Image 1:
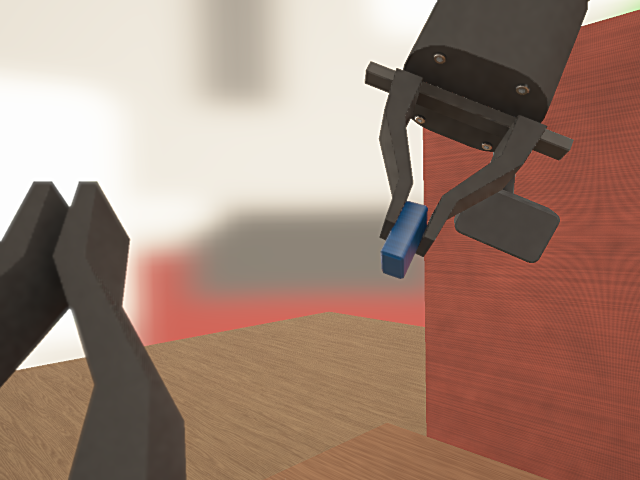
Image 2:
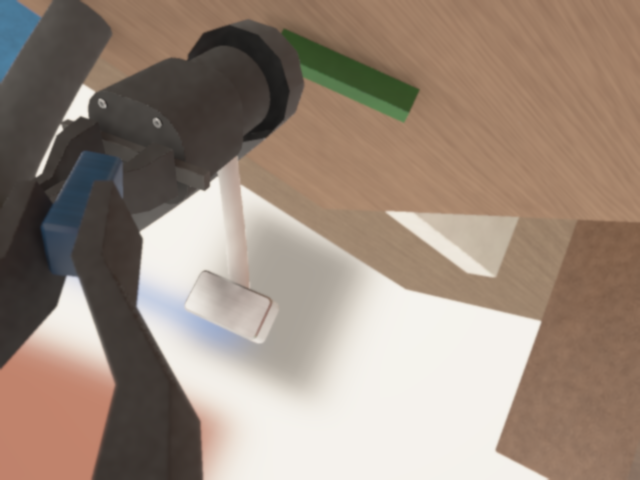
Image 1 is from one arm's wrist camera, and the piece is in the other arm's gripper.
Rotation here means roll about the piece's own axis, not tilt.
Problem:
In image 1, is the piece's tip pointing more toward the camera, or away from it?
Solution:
Toward

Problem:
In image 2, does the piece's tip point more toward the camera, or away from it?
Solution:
Away

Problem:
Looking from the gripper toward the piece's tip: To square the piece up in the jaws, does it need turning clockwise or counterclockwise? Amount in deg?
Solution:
Counterclockwise, 14°
